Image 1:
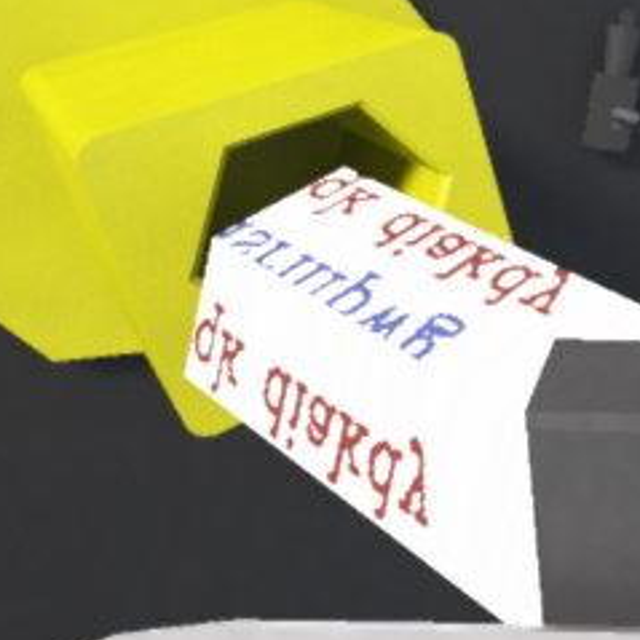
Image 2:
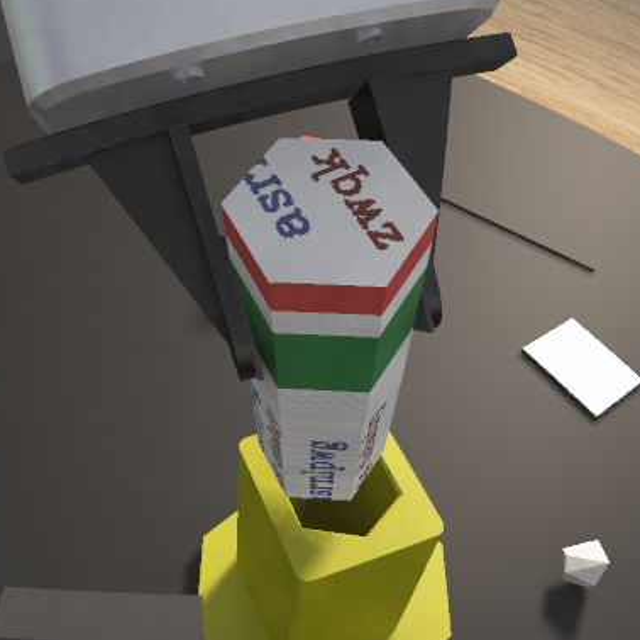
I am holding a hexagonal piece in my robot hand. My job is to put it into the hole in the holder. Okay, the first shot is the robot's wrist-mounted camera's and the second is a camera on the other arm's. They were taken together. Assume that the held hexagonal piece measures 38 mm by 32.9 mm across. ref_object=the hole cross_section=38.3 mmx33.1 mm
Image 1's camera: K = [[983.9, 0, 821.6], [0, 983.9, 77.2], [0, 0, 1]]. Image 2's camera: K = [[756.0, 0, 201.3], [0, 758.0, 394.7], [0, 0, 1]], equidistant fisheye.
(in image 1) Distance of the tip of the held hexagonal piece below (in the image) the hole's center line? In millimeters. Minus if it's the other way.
5.9
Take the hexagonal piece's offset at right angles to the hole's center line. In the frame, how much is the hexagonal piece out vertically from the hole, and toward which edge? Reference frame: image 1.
5.9 mm, toward the bottom edge
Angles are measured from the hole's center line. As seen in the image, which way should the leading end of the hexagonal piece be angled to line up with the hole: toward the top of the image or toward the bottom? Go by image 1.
bottom
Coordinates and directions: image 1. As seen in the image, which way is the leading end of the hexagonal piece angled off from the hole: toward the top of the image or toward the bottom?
top
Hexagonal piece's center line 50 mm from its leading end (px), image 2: (324, 368)
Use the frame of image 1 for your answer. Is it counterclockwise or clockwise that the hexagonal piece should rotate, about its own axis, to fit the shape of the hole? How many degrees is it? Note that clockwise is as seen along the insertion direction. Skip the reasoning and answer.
Clockwise, 4 deg
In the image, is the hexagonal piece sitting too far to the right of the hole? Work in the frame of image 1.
No
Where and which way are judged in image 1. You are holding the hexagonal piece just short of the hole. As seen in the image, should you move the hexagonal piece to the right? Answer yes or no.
Yes
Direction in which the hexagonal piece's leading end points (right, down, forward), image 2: [0.13, 0.44, 0.89]
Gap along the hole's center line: 13.0 mm
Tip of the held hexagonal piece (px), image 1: (318, 293)
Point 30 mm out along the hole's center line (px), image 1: (401, 276)
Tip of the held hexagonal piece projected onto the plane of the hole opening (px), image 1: (291, 269)
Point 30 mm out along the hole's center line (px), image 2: (352, 425)
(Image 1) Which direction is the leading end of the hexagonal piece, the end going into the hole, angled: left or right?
left
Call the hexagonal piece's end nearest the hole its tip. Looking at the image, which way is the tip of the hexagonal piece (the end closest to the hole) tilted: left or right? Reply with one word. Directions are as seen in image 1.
left
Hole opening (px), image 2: (339, 485)
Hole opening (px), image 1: (331, 224)
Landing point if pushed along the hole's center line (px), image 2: (317, 471)
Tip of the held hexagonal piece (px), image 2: (321, 446)
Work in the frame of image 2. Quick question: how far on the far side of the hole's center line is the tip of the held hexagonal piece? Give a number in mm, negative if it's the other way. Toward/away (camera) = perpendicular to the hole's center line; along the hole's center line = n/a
3.6
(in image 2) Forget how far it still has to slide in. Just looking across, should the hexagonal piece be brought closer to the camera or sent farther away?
closer
